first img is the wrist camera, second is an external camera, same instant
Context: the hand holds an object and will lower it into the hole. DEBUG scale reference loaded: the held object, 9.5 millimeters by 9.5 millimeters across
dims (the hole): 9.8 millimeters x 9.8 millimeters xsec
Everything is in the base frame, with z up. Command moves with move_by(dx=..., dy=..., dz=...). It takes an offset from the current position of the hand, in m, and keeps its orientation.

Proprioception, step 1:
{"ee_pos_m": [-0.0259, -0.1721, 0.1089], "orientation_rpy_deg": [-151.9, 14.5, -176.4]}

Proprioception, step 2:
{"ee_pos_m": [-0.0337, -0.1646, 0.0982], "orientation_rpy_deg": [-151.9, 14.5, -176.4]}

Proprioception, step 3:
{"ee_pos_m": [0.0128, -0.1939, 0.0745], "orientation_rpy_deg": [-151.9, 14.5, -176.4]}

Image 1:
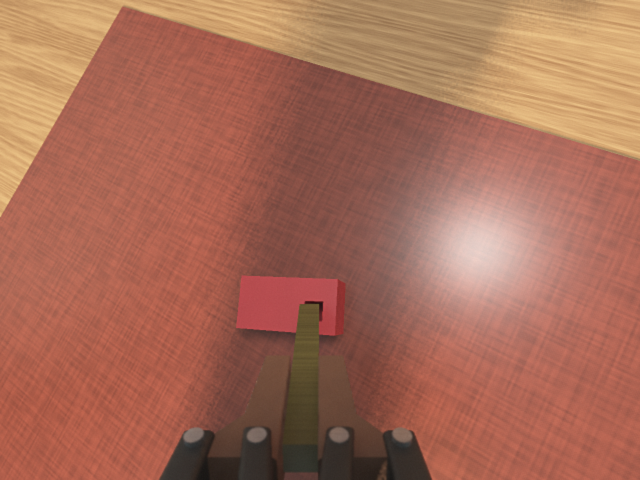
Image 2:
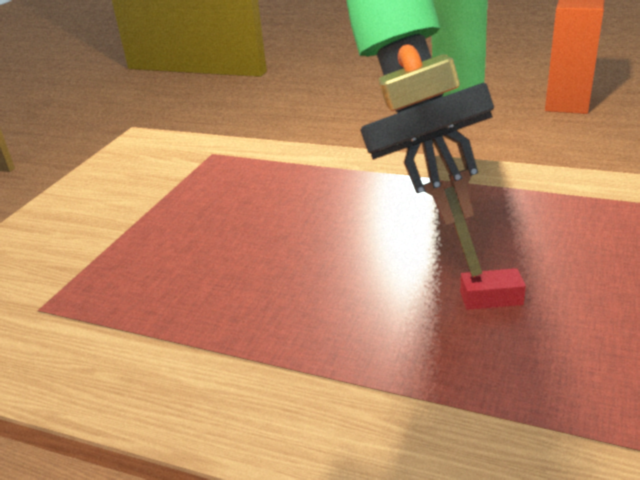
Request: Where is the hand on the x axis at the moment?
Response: 0.0128 m
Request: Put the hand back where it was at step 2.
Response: move_by(dx=-0.0465, dy=0.0293, dz=0.0237)
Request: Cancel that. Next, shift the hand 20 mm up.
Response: move_by(dx=0.0000, dy=0.0000, dz=0.0200)
